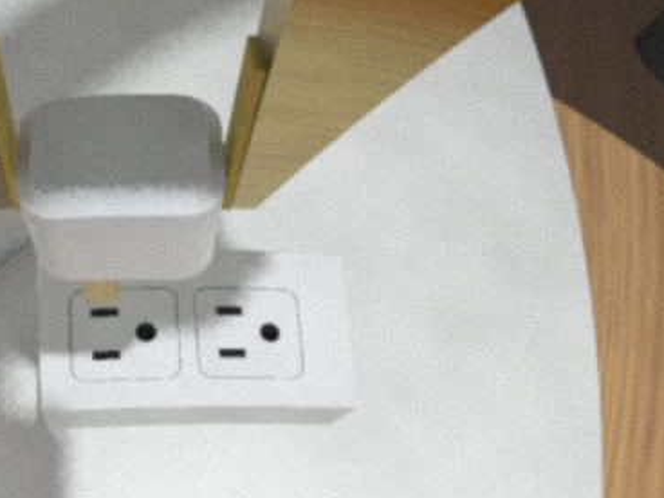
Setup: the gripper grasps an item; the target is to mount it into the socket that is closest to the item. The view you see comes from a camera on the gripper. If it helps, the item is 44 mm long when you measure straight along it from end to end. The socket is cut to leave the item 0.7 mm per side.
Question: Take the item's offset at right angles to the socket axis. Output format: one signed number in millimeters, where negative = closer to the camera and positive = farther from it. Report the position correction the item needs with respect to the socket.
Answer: 4.0
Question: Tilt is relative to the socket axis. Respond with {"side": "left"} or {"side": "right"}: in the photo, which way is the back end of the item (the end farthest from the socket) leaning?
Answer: {"side": "left"}
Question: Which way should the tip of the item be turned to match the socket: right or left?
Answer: Left
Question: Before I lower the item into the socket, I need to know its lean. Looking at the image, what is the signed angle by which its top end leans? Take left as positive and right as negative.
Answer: 3°
